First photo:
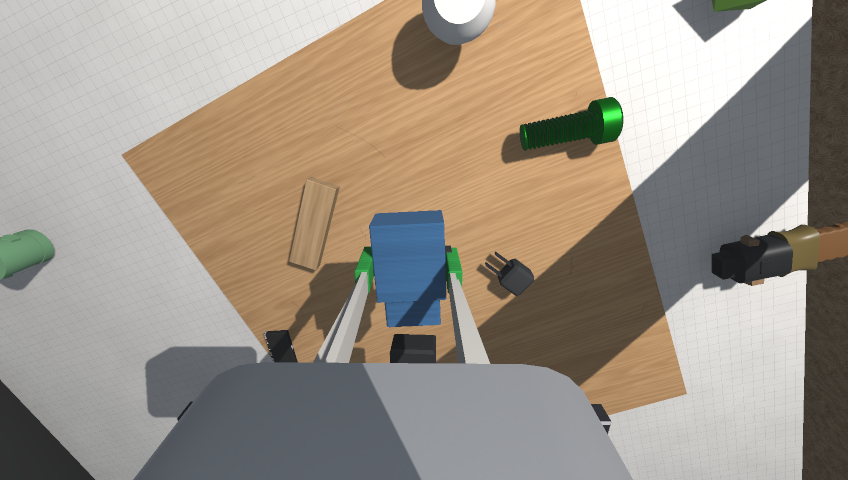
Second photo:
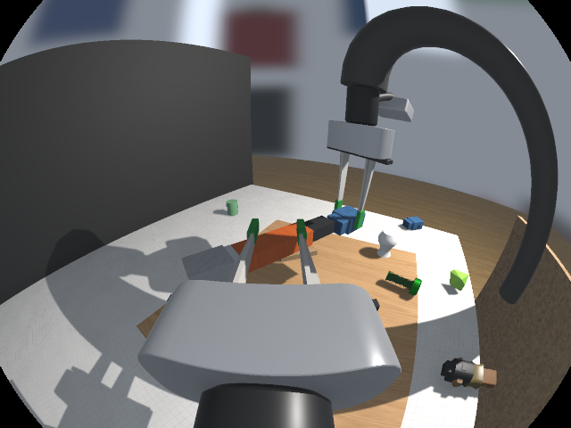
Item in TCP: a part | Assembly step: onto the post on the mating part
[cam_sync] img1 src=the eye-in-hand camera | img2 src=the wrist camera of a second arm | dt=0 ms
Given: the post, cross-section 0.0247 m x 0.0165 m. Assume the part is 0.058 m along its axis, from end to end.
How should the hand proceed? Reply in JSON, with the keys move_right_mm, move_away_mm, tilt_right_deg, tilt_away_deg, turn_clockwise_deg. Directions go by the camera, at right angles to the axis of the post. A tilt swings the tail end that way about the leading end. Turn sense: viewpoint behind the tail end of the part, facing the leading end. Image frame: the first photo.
{"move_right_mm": -0.6, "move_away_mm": -7.0, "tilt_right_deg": 2, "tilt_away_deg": -2, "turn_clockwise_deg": 4}
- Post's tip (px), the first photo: (413,341)
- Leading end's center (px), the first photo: (414,315)
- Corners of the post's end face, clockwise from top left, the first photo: (396,333), (433,334), (432,350), (392,348)
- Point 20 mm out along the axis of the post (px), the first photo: (412,311)
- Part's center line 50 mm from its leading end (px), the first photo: (408,231)
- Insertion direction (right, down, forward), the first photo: [0.01, 0.94, 0.35]
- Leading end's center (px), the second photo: (333,225)
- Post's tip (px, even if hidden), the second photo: (328,223)
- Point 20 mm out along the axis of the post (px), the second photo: (337,219)
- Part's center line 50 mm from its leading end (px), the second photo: (352,217)
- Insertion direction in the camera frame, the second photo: [-0.81, 0.25, -0.54]
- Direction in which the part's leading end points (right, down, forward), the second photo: [-0.78, 0.23, -0.58]
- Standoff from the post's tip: 12 mm
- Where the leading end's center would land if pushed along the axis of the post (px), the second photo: (327,228)
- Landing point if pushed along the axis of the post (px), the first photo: (414,334)
